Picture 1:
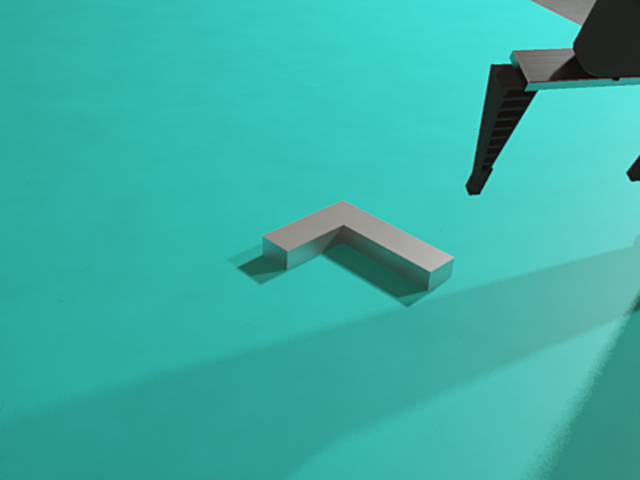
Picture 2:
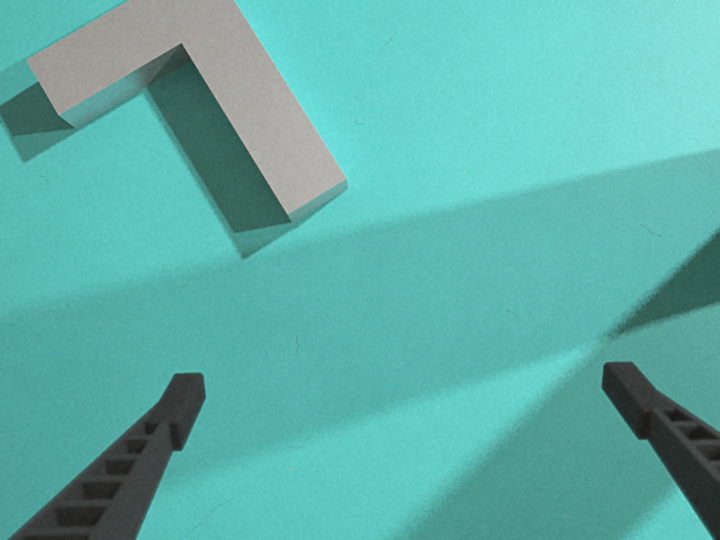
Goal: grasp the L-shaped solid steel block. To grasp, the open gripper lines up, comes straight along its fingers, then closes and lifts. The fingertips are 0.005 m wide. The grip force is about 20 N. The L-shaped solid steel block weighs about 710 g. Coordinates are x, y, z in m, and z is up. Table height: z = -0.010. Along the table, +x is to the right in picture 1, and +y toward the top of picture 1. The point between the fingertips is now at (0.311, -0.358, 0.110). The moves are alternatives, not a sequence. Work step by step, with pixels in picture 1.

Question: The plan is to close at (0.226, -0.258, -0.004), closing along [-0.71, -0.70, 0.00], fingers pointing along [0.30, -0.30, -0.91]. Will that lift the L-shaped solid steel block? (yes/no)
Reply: Open fingertips: (341, 272) and (424, 228)
Their height above the table: 0.006 m
Way in: clear.
The fingers overlap it by 0.014 m from their tips.
Width at the pads: 0.028 m
Once gripped, the pads press on it head-on.
Weight: about 710 g
Center of mass: (355, 241)
The pads can hold that.
Answer: yes

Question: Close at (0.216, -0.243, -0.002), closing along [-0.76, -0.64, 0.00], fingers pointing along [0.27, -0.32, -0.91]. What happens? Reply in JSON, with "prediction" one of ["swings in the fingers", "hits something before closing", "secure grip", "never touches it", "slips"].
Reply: Open fingertips: (323, 256) and (413, 218)
Their height above the table: 0.008 m
Way in: clear.
The fingers overlap it by 0.011 m from their tips.
Width at the pads: 0.029 m
Once gripped, the pads press on it about 5° from head-on.
Weight: about 710 g
Center of mass: (355, 241)
The pads can hold that.
Answer: {"prediction": "secure grip"}
